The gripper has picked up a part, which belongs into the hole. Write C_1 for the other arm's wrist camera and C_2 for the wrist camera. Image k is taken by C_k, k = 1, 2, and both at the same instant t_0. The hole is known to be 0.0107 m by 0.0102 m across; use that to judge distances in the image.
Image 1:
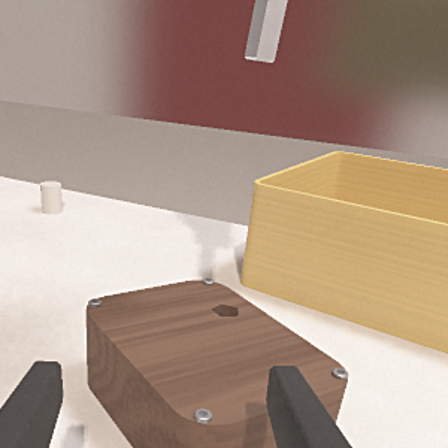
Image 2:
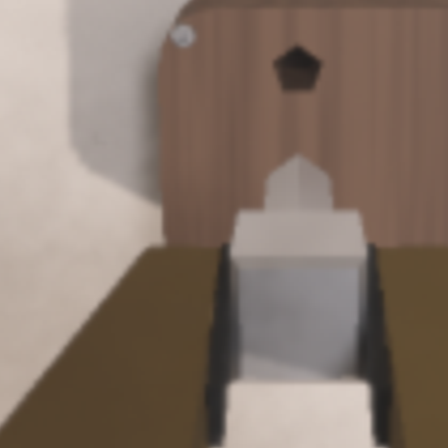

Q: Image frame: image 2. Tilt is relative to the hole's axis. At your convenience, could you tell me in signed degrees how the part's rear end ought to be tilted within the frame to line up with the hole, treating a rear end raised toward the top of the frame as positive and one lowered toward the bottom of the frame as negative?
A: -6.3°
